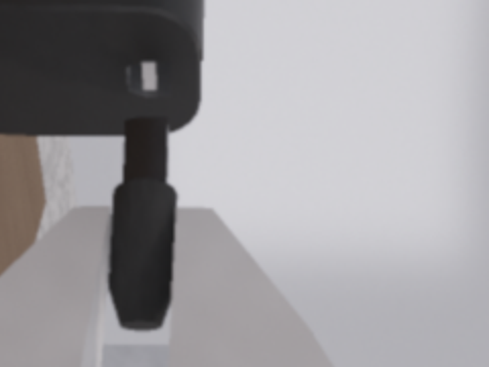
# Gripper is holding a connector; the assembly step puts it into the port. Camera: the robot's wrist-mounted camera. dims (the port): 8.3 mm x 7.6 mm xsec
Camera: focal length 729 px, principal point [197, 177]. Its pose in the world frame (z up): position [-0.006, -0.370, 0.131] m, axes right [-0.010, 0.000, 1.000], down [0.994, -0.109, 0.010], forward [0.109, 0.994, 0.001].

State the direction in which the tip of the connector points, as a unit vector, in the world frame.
[-0.86, 0.51, -0.01]

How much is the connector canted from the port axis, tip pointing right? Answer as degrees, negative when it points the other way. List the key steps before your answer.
Tip at [147, 126]
30 mm back along its center line: [142, 296]
If it were straight, that would be at [137, 277]
The difference has a component of 6.3 px right
At about 6.63 px/mm, that's 6.3 / 6.63 = 1.0 mm
Its rear end leans asin(1.0 / 30) = 2° that way, so its tip points left
Final answer: -2

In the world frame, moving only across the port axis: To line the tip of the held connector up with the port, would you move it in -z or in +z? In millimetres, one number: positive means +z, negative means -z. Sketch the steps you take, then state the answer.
Move right ≈ -0.3 mm, along [0.07, 0.07, 1.00]
Move away from the camera ≈ -3.6 mm, along [0.71, 0.70, -0.09]
z: -0.3 × 1.0 + -3.6 × -0.09 = 0.0 mm
Final answer: 0.0

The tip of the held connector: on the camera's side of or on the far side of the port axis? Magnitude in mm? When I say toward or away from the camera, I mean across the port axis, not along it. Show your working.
Tip at [147, 126], port at [148, 79]
Gap along the axis ≈ 7.9 mm
Pushed straight in, it lands at [149, 94]
Its miss has a component of 14.7 px away from the camera
Scale that way ≈ 4.06 px/mm
Offset = 14.7 / 4.06 = 3.6 mm
Final answer: Far side, 3.6 mm

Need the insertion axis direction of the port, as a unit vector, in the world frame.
[-0.71, 0.71, 0.00]

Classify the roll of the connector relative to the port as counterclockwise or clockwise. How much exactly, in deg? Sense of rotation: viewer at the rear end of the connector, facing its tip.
0 degrees

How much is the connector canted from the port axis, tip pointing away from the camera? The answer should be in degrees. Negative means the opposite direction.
-14

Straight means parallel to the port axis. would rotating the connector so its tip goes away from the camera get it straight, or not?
yes

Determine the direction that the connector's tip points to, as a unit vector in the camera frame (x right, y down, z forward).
[0.00, -0.91, 0.41]
